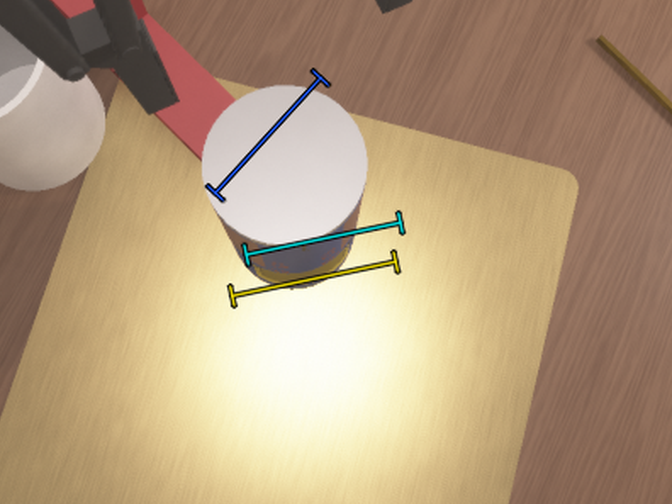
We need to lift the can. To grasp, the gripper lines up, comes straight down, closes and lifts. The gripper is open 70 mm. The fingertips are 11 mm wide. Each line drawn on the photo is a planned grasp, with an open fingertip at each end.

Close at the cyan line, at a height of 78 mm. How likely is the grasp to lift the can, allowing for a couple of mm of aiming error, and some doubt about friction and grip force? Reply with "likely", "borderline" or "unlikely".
unlikely
